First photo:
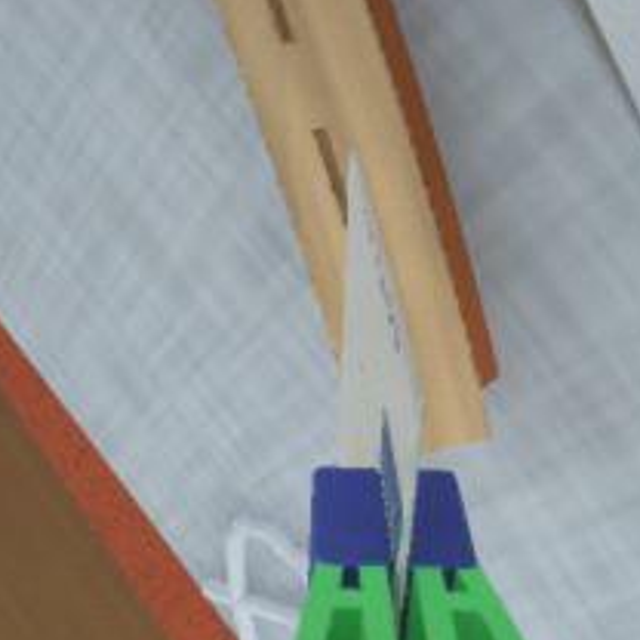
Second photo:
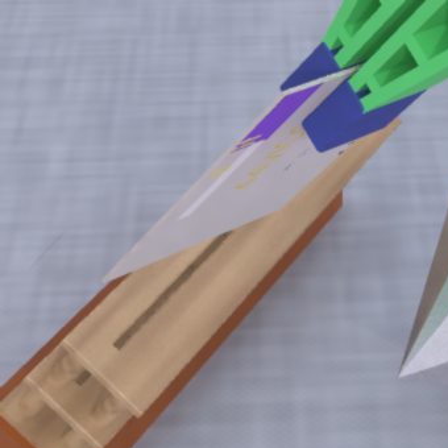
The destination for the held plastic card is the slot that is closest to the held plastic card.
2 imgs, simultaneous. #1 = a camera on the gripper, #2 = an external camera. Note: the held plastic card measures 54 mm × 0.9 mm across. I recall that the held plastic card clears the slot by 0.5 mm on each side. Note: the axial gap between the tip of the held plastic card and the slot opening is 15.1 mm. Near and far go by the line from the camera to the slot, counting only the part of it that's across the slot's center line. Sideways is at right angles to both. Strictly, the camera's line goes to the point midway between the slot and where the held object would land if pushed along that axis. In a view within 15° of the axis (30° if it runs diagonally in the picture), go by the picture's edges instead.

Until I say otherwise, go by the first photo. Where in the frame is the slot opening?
[365, 274]

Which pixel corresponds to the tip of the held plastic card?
[346, 306]

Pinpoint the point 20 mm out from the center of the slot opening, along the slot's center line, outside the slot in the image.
[369, 300]

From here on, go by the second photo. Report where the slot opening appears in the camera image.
[177, 283]

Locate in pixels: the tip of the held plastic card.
[194, 243]

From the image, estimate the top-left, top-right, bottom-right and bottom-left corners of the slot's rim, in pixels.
[228, 225], [233, 231], [121, 348], [114, 342]

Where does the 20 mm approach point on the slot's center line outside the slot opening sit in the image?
[220, 242]

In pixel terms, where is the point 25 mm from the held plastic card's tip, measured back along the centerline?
[243, 196]

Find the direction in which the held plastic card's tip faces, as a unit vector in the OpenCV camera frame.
[-0.54, 0.38, 0.75]

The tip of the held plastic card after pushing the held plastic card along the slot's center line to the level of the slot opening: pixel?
[162, 274]

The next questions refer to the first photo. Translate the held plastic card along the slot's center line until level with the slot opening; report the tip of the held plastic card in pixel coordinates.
[345, 287]

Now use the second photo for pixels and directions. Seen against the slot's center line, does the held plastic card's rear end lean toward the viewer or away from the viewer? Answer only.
Toward

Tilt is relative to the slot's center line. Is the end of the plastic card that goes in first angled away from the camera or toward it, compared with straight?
away

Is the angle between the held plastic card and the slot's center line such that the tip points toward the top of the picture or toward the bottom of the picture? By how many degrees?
0°

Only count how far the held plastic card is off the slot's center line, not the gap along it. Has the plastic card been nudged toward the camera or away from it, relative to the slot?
Toward it

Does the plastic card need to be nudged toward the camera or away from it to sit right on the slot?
Away from it

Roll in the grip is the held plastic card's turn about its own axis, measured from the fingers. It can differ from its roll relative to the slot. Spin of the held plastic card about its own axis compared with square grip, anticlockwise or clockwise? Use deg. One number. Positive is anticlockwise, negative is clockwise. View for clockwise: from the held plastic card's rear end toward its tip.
0

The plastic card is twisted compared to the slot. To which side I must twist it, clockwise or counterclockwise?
Counterclockwise

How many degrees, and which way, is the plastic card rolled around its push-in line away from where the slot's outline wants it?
18° clockwise.
